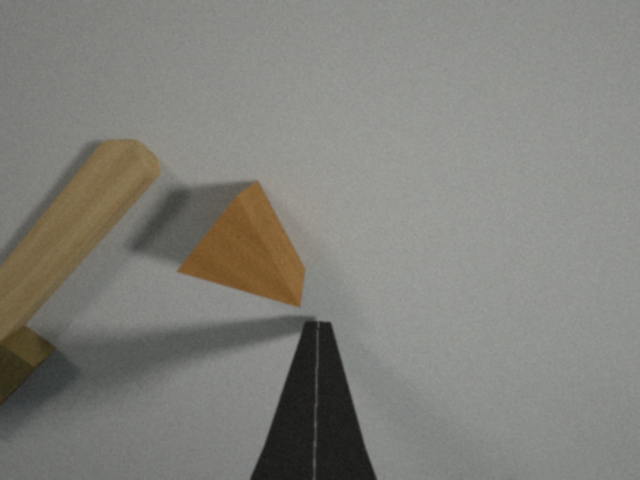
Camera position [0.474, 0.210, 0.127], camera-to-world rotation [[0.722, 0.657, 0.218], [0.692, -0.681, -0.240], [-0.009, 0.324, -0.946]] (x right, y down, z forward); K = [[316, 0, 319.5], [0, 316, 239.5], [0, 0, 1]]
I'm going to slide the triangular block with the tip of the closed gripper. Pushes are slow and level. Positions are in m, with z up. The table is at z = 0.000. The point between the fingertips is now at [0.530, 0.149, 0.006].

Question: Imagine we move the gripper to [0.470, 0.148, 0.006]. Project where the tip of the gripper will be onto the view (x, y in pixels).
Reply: [209, 239]

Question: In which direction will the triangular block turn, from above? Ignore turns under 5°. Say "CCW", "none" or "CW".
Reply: CW
